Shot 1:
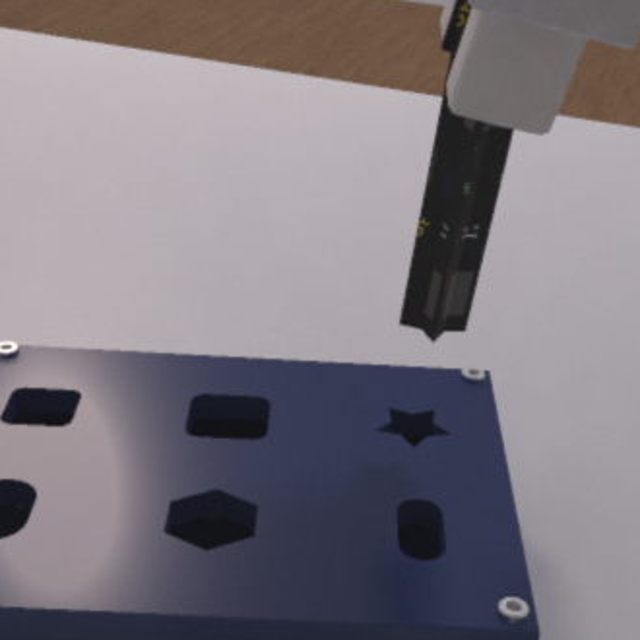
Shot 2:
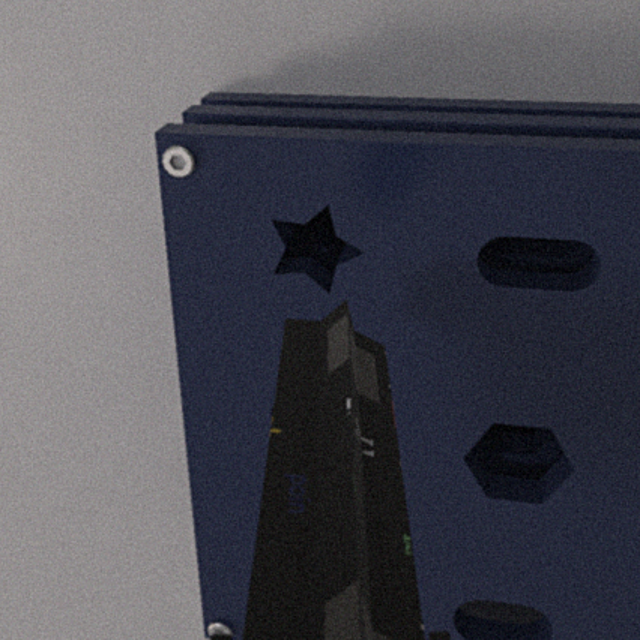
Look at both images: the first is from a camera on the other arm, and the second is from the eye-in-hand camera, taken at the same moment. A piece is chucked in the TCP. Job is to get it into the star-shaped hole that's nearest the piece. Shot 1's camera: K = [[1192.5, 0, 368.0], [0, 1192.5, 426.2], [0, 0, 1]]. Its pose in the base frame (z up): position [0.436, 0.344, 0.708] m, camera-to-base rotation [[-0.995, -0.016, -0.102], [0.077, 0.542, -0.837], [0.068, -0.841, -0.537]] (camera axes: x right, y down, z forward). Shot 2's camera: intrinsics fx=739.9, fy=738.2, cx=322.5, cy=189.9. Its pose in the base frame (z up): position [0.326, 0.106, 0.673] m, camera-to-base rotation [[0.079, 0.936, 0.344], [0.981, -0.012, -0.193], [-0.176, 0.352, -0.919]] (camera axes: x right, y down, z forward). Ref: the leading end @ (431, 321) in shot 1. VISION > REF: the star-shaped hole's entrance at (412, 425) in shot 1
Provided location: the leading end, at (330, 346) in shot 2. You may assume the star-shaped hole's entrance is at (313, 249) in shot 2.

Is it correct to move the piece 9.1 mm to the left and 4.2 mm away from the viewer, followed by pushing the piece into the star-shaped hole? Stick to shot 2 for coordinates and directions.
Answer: Not yet. Tilt the piece's back end 7.7° to the left and 6.7° away from the viewer, pivoting on its leading end. Then make that move, and push it straight in.
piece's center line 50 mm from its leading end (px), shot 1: (470, 140)
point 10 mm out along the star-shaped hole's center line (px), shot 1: (416, 394)
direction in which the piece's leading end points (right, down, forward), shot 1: [-0.13, 0.74, 0.66]
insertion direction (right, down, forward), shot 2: [0.18, -0.35, 0.92]
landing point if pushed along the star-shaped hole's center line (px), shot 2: (360, 248)
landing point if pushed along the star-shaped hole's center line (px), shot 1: (418, 446)
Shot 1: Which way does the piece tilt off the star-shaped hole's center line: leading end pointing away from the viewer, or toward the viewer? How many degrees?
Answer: away, 9.0°
